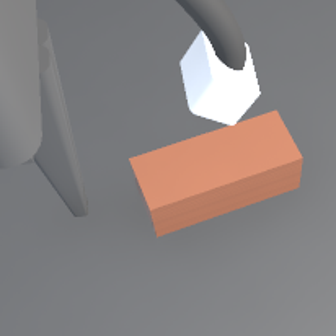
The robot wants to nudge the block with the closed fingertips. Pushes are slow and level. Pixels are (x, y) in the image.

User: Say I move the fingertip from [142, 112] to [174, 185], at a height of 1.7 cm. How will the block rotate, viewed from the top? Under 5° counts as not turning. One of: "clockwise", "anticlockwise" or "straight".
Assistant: anticlockwise
